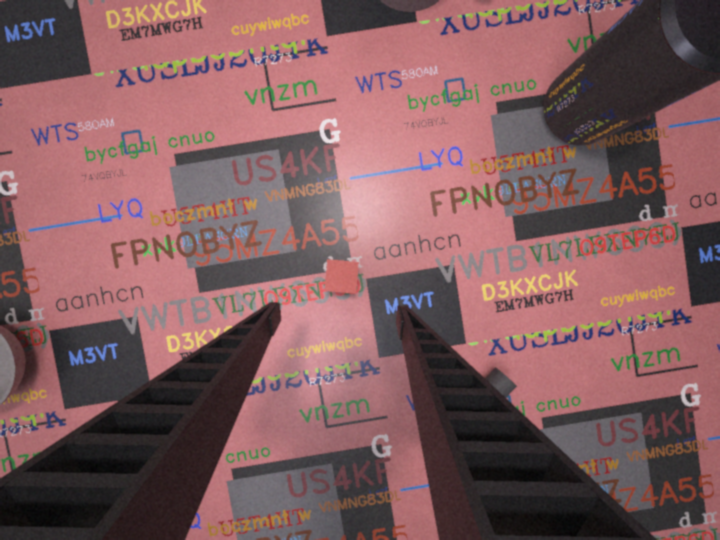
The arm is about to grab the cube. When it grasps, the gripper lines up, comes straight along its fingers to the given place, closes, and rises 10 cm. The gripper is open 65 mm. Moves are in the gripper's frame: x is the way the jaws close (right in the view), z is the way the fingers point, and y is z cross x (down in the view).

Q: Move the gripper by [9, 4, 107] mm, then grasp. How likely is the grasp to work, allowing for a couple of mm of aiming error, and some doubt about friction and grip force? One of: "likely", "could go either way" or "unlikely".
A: could go either way
